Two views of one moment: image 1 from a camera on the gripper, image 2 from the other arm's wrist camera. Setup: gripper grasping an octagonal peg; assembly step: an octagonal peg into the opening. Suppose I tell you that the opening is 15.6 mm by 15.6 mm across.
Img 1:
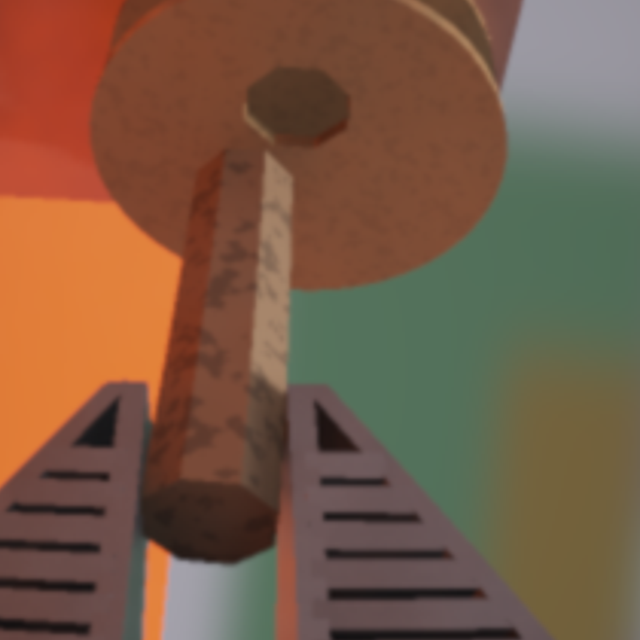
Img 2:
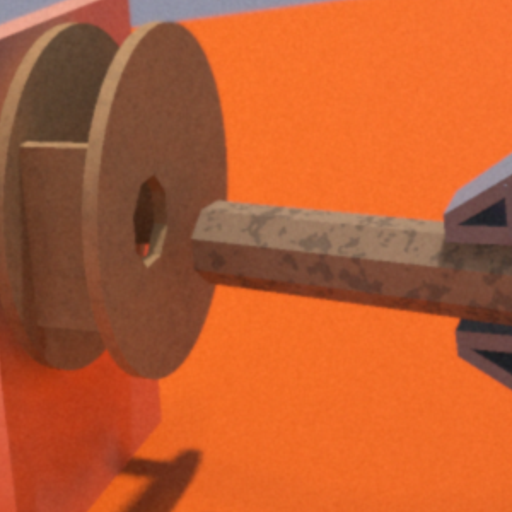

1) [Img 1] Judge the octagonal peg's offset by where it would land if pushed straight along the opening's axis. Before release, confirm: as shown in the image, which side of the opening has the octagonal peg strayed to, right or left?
Left

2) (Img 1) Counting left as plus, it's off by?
7 mm

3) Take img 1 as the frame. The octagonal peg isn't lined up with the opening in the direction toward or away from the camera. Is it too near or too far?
Too far

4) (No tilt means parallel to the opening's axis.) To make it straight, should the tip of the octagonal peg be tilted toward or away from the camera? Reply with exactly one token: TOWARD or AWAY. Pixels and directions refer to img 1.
TOWARD

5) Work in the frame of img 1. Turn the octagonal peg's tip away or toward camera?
toward

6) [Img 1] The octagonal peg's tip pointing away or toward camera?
away
